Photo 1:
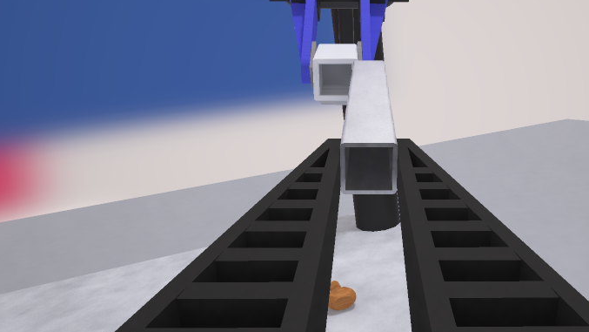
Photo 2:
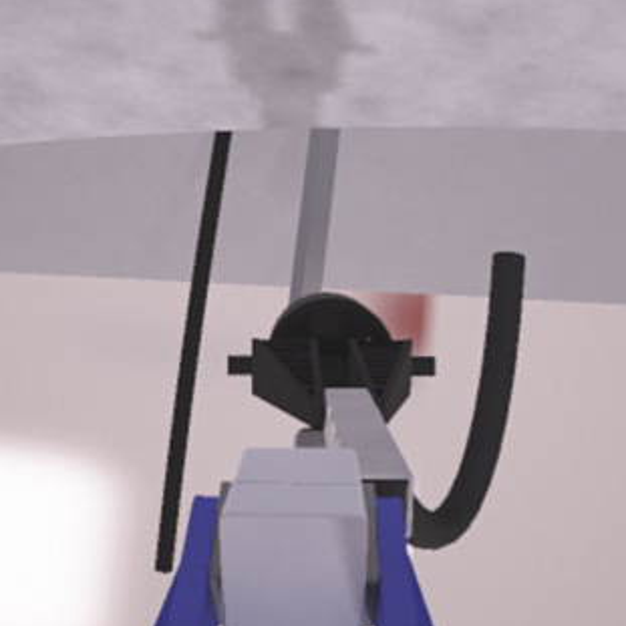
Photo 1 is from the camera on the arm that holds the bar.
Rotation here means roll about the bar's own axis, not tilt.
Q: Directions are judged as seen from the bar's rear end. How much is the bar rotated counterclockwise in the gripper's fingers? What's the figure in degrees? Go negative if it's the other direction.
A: 0
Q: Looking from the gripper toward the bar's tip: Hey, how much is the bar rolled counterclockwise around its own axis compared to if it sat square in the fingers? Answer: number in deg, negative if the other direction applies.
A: 0
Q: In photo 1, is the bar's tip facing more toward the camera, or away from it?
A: Away
